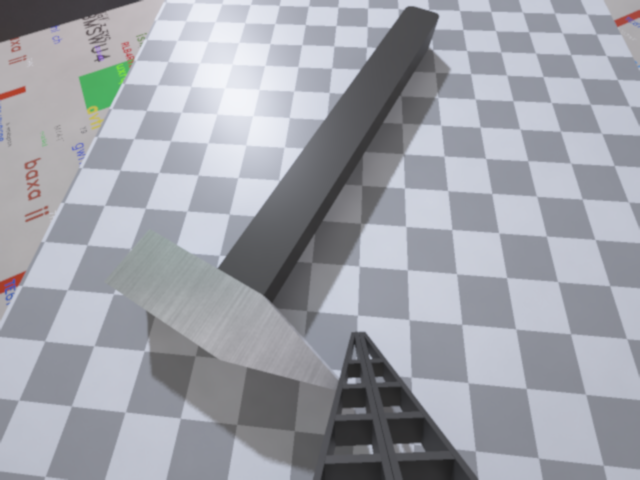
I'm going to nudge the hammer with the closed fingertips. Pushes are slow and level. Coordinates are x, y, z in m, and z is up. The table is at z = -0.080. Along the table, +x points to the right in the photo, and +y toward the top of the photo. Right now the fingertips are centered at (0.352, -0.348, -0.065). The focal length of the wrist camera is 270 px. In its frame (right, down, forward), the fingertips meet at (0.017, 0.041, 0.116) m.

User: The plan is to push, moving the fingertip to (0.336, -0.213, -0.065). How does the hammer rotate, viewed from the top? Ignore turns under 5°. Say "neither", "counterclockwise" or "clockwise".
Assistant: counterclockwise

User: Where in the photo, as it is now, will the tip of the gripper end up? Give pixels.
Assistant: (320, 105)

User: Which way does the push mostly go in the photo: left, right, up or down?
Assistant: up

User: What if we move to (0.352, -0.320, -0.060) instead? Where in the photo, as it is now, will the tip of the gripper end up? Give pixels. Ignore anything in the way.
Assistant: (356, 269)
